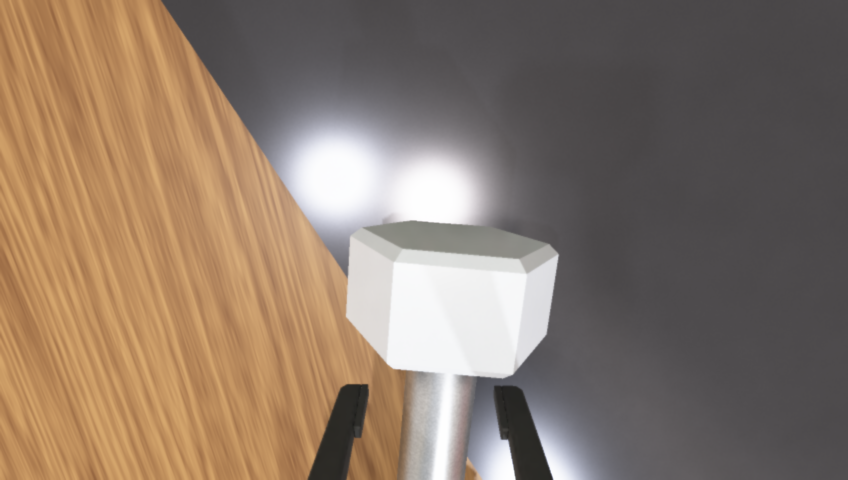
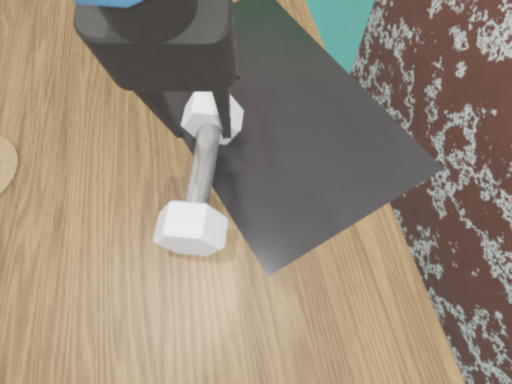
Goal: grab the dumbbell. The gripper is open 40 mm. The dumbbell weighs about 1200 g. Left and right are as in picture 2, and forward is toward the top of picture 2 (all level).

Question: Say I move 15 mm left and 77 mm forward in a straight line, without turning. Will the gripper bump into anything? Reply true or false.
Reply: true
